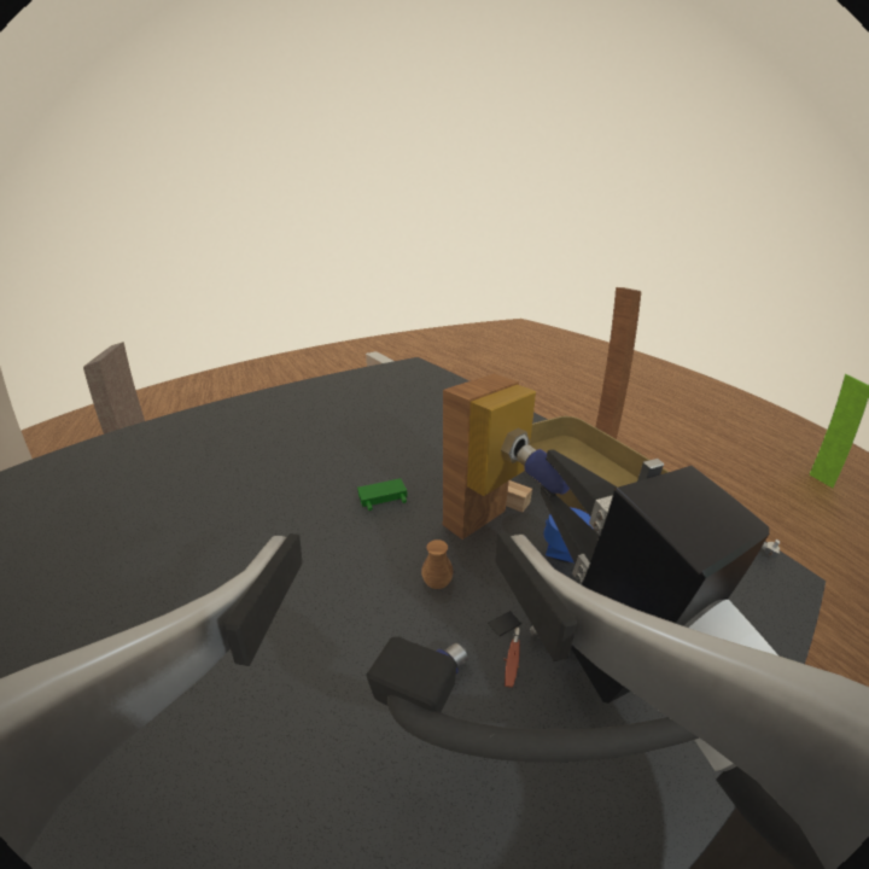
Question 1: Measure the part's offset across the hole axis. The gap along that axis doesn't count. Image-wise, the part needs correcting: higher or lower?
Higher
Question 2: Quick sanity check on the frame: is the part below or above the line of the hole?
Below
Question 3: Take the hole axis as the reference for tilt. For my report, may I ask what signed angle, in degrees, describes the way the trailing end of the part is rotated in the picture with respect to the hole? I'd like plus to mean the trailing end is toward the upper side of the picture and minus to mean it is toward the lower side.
-10°
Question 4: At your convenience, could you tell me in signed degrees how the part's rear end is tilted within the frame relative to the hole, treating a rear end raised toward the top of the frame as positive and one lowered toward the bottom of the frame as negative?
-10°
